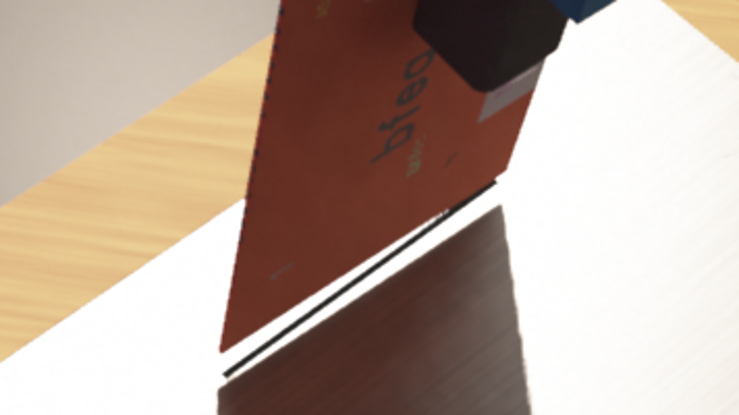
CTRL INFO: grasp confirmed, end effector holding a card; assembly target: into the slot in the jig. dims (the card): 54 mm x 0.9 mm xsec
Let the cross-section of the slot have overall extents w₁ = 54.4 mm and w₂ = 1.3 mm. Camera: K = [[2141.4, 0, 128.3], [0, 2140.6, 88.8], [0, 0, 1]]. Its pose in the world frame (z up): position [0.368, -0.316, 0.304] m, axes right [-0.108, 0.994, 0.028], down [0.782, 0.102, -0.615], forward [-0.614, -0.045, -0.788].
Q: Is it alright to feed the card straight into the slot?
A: Not yet. Roll the card 3° counterclockwise, as seen from its rear end. Then slide it straight in.

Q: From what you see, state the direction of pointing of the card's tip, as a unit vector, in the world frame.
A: [-0.03, -0.03, -1.00]

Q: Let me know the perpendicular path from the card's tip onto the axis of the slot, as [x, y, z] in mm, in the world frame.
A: [0.0, 0.1, 0.0]

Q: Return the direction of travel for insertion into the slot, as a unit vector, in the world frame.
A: [0.00, 0.00, -1.00]

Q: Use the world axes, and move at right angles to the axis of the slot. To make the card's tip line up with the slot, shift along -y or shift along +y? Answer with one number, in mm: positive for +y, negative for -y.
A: 0.1

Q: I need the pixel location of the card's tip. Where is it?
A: [367, 259]

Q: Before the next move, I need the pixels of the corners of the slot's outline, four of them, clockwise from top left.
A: [225, 369], [488, 180], [495, 186], [231, 376]

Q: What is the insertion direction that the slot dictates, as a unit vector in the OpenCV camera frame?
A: [-0.03, 0.61, 0.79]

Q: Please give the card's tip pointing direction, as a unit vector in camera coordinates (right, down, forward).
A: [-0.05, 0.59, 0.81]

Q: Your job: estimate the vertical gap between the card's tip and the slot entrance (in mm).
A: 4.1

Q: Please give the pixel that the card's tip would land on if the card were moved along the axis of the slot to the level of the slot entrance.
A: [363, 274]
